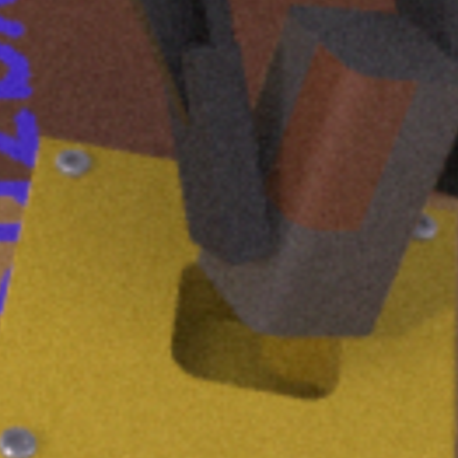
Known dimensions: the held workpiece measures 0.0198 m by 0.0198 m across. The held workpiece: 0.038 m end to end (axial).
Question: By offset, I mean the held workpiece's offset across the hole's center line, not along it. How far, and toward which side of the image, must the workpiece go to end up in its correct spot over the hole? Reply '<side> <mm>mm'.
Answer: left 2mm
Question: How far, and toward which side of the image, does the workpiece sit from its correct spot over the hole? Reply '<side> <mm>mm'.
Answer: right 2mm
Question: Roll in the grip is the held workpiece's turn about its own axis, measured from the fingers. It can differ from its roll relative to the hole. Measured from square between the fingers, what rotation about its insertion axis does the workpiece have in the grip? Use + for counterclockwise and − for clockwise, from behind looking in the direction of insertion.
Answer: 3°
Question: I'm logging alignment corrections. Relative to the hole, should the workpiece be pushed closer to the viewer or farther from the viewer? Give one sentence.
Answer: It should be pushed closer to the viewer.
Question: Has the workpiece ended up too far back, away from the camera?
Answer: Yes
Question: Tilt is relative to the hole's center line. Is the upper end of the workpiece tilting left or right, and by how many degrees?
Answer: Right, 5 degrees
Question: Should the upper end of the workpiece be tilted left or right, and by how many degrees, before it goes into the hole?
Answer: Left, 5 degrees
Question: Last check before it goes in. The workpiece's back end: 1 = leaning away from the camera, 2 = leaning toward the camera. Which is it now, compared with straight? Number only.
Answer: 1
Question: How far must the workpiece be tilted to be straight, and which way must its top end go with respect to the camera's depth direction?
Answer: 18 degrees, top end toward the camera
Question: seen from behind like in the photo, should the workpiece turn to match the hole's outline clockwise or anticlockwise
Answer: clockwise
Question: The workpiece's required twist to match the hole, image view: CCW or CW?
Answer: CW
